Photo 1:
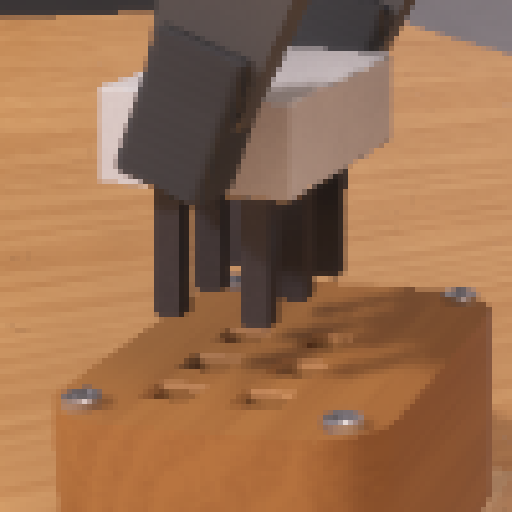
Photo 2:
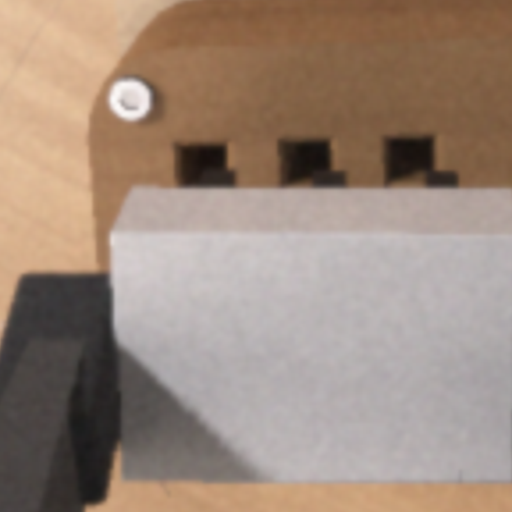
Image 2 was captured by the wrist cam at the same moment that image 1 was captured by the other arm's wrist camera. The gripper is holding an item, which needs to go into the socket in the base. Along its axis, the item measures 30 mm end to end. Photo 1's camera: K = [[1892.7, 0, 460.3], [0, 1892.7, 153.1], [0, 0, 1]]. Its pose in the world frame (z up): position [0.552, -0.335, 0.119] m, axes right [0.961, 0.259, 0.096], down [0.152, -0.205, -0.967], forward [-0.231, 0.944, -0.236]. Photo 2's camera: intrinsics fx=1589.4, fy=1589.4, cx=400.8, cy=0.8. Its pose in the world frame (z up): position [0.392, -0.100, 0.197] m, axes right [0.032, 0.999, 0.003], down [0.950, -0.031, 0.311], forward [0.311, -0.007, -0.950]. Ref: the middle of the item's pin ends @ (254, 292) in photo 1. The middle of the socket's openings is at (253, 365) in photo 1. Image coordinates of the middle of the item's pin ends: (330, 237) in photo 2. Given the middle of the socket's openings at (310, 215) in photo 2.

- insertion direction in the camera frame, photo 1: [0.01, 0.98, 0.21]
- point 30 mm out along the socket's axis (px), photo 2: (293, 319)
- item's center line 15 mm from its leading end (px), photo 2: (324, 294)
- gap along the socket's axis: 9.1 mm
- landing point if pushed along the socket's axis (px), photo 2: (334, 209)
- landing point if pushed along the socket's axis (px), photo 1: (256, 358)
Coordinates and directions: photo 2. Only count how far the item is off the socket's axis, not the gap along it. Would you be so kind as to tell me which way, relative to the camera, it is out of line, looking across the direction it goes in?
Toward the camera
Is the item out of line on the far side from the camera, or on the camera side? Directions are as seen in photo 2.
On the camera side, 1.1 mm.
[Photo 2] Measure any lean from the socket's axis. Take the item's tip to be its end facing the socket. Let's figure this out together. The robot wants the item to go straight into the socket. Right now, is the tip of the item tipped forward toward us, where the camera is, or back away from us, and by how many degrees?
Forward toward us, 1.9 degrees.
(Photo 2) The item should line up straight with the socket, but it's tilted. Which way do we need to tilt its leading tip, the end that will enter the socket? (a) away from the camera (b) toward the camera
a
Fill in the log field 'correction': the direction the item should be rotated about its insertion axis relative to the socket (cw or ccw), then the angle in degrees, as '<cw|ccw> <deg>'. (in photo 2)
ccw 2.0
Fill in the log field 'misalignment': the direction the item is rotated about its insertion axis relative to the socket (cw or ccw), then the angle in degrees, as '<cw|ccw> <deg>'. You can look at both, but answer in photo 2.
cw 2.0
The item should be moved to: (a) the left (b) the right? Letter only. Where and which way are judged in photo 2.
a
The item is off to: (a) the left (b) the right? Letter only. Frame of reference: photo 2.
b
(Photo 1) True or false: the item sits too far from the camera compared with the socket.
True
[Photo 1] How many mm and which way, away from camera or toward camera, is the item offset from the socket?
2.8 mm away from the camera.
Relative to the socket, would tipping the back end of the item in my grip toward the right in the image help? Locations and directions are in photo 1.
No
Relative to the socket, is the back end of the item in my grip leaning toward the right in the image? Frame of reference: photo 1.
Yes
